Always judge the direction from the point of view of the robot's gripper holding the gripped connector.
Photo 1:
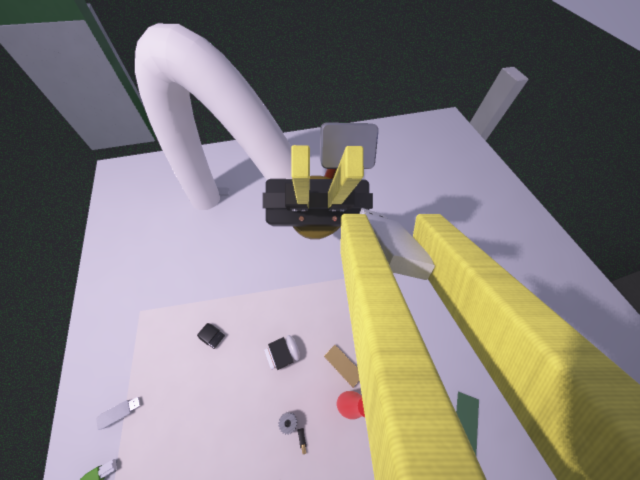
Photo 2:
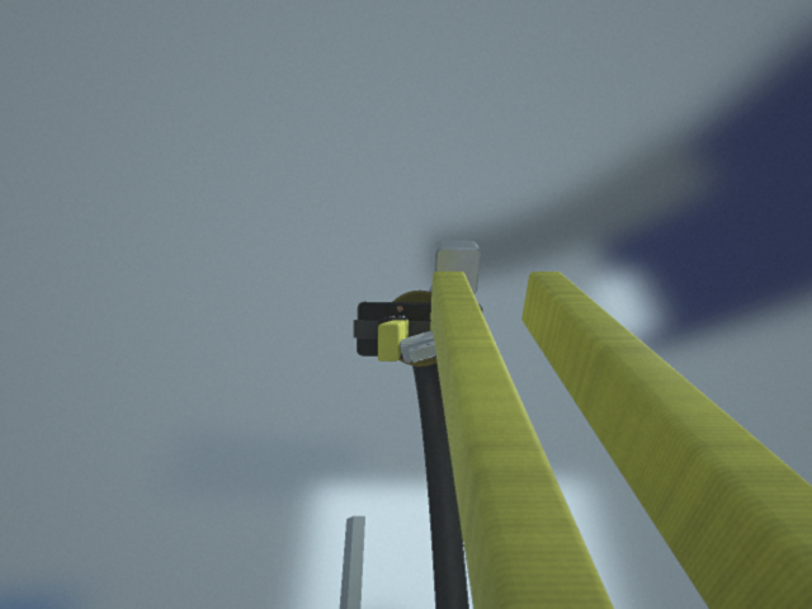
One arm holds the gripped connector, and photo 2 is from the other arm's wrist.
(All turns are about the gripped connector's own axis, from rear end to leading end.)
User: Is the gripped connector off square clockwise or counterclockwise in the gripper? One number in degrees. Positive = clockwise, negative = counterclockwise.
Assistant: +17
